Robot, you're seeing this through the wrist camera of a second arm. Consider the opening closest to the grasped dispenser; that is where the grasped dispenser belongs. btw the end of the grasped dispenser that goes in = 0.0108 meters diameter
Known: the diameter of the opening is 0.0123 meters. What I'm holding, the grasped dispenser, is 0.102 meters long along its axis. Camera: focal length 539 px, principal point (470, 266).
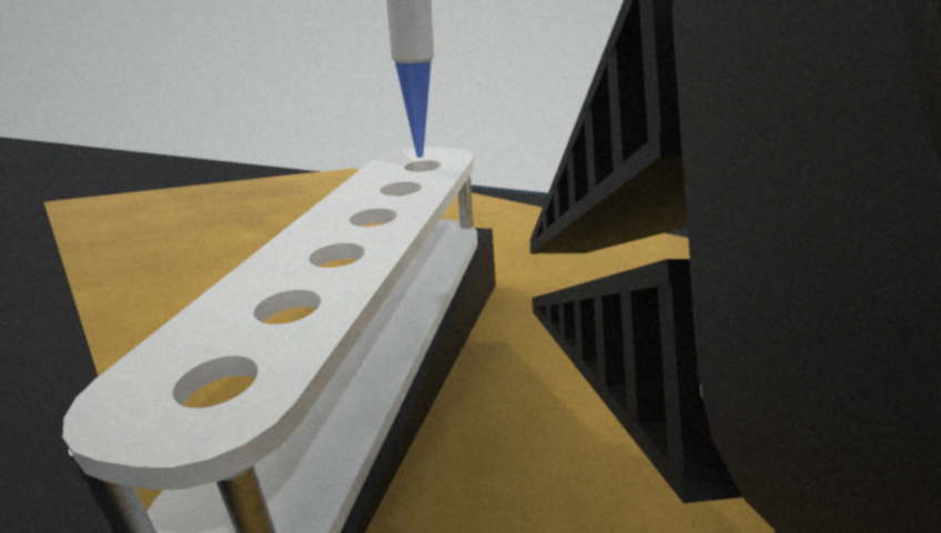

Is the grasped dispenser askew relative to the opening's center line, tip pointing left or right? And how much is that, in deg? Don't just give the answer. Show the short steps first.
Tip at (419, 156)
30 mm back along its center line: (412, 54)
If it were straight, that would be at (409, 55)
The difference has a component of 2.8 px right
At about 3.46 px/mm, that's 2.8 / 3.46 = 0.8 mm
Its rear end leans asin(0.8 / 30) = 2° that way, so its tip points left
Final answer: 2 deg left
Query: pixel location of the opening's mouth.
(422, 165)
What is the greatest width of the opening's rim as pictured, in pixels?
38
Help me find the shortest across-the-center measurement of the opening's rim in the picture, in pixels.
11
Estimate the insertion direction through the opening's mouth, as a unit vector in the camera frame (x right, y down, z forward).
[0.05, 0.88, 0.47]
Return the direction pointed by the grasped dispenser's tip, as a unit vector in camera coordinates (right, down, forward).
[0.03, 0.90, 0.44]
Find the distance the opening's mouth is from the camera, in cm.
18.0 cm
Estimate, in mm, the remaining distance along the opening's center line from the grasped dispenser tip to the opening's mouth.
4.4 mm
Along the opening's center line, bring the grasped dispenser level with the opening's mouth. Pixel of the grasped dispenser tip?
(421, 170)
